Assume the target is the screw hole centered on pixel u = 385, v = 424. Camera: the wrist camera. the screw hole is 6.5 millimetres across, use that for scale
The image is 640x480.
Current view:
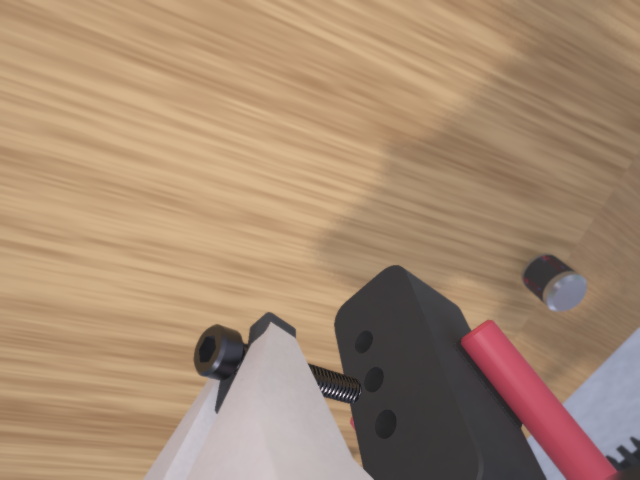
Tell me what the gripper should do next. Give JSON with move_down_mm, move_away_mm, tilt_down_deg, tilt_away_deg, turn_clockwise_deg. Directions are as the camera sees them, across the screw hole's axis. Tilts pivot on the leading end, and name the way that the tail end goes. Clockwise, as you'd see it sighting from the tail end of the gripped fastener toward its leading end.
{"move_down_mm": 3.7, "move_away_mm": -4.2, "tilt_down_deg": -6, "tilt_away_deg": 8, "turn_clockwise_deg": 0}
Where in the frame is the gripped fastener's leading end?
[352, 390]
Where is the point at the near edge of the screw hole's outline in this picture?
[395, 428]
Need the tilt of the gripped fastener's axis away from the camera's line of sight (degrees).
41°
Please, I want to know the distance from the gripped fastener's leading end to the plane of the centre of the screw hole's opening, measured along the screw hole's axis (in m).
0.0093 m
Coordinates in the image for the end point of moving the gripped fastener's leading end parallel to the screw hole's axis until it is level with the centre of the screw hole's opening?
[379, 403]
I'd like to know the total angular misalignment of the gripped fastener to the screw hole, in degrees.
10°
